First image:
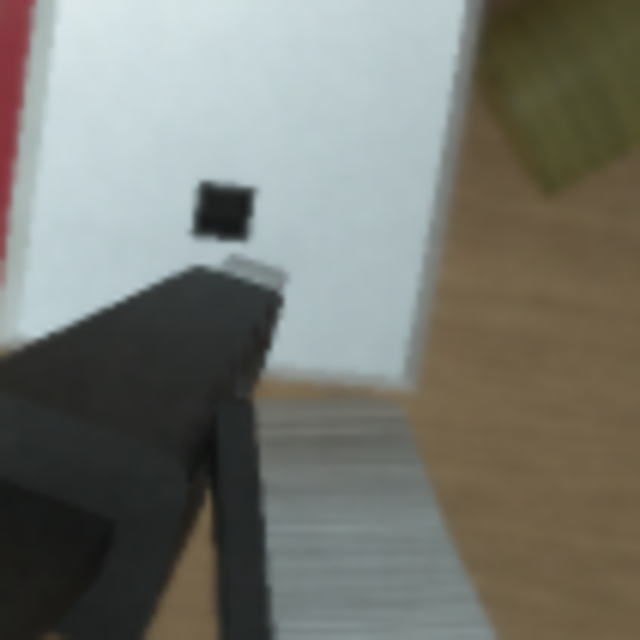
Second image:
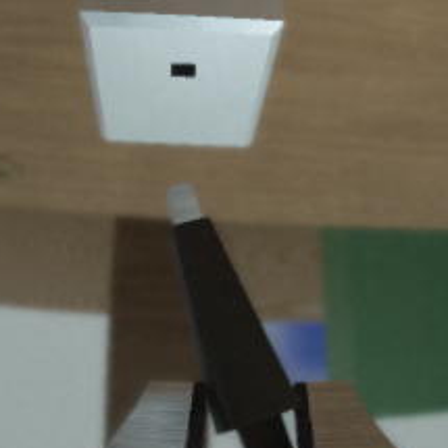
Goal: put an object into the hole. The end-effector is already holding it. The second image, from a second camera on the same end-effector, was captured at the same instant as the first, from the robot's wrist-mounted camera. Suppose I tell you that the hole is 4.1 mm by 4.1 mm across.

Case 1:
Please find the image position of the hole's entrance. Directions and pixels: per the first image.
(223, 212)

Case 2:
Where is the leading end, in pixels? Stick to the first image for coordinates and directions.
(252, 289)

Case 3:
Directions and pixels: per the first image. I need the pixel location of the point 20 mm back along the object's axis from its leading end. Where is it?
(154, 395)

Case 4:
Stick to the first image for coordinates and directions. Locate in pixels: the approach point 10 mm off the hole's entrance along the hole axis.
(234, 252)

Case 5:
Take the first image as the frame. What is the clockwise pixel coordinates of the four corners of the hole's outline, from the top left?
(198, 180), (256, 187), (248, 243), (190, 236)

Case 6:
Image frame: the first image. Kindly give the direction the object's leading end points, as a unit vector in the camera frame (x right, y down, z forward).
[0.33, -0.11, 0.94]

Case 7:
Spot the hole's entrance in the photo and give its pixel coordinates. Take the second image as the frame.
(183, 70)

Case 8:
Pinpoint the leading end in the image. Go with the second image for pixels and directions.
(177, 190)

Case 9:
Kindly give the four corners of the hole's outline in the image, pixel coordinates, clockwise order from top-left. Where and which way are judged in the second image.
(171, 62), (196, 63), (195, 77), (170, 76)

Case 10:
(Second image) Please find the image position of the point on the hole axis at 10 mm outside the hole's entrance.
(180, 122)

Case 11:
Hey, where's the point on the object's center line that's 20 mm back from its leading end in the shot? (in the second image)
(219, 313)

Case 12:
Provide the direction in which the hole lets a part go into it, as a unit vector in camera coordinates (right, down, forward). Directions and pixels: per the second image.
[-0.01, -0.88, 0.48]

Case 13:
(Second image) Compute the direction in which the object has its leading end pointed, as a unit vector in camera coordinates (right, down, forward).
[-0.33, -0.84, 0.42]

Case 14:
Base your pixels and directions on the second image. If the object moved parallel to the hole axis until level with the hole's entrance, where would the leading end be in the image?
(182, 74)

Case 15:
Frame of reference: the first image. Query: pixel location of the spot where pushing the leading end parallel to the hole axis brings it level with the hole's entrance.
(226, 197)

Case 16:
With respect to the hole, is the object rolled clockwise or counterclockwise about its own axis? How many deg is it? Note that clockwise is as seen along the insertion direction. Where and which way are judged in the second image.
Unclear from this view: probably between 27° clockwise and 2° counterclockwise. A closer look or another angle would help.

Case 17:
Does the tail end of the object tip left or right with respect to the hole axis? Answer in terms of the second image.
right

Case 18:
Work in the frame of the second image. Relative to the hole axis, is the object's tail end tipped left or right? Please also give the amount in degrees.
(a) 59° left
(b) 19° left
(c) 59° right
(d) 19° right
d

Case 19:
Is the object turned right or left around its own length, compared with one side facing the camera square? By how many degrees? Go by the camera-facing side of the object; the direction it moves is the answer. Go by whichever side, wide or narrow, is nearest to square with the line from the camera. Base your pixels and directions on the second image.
Can't tell exactly from this view: probably between 2° left and 39° right. I'd look again from closer, or from another side.

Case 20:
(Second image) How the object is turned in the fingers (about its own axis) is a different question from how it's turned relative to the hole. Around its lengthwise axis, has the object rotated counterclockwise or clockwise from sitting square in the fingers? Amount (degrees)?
Hard to tell from this view: somewhere between 23° clockwise and 5° counterclockwise. A closer look or another angle would help.

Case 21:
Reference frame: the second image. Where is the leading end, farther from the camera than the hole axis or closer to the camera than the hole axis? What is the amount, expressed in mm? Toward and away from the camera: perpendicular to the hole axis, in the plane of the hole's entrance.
1.1 mm farther

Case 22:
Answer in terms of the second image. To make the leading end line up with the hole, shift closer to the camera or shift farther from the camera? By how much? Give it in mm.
1.1 mm closer

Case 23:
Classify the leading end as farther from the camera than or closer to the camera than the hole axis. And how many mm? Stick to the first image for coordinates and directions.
1.0 mm closer

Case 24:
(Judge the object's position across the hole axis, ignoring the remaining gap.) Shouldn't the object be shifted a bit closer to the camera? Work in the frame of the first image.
No
